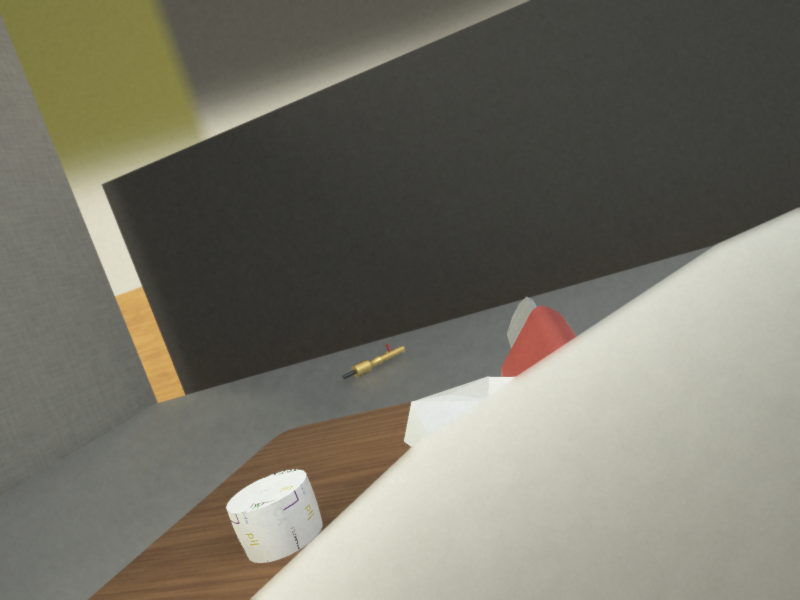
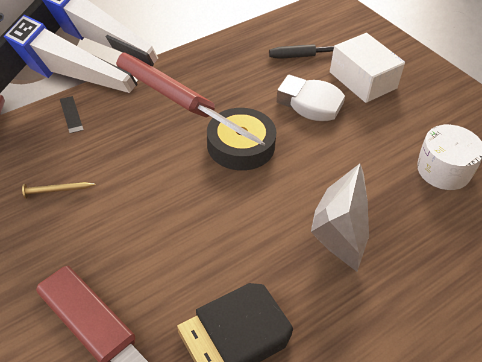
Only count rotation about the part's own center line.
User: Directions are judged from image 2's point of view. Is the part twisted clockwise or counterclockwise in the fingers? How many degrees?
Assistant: Counterclockwise, 25.4°
